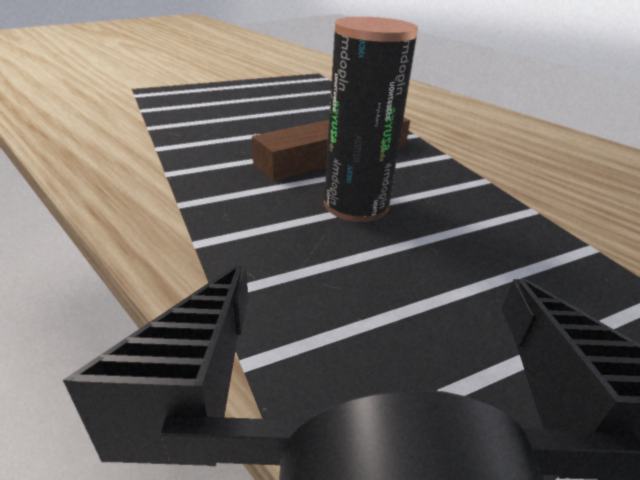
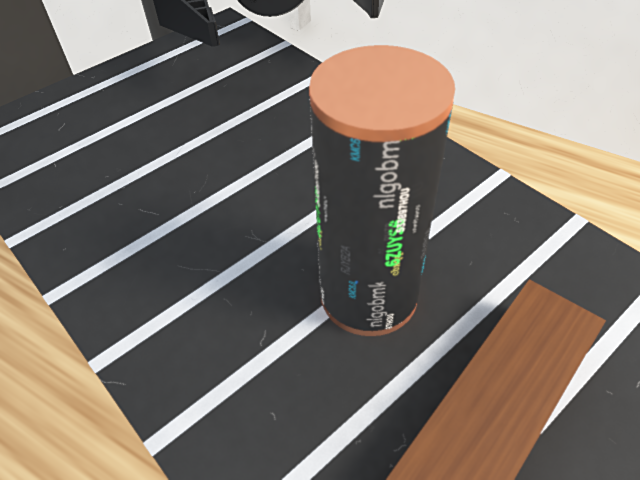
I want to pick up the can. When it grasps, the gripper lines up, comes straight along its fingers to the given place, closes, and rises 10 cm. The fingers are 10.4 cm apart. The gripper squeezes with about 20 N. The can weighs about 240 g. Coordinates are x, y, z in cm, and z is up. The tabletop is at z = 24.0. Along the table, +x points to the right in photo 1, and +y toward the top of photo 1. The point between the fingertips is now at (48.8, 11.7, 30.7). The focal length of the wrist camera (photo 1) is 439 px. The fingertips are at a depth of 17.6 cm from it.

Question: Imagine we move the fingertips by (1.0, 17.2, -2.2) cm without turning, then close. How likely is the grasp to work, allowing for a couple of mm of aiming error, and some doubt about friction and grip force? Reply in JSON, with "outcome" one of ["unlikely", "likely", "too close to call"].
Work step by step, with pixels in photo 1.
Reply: Open fingertips: (293, 152) and (432, 158)
Their height above the table: 4.5 cm
Way in: clear.
The fingers overlap it by 2.1 cm from their tips.
Width at the pads: 5.0 cm
Once gripped, the pads press on it about 10° from head-on.
Weight: about 240 g
Center of mass: (365, 125)
The pads can hold that.
Answer: {"outcome": "likely"}

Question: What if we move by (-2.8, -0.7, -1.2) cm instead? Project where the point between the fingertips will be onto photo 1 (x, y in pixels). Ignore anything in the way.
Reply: (307, 321)

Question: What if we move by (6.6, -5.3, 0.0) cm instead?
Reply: (611, 412)

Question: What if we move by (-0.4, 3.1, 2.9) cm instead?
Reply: (369, 187)

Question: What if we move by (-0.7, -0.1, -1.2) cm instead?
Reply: (357, 311)

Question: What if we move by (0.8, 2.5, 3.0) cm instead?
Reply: (399, 192)

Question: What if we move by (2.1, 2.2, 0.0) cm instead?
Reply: (420, 256)

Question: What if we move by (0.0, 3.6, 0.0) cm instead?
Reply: (369, 236)

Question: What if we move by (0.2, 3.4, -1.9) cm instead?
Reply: (368, 270)
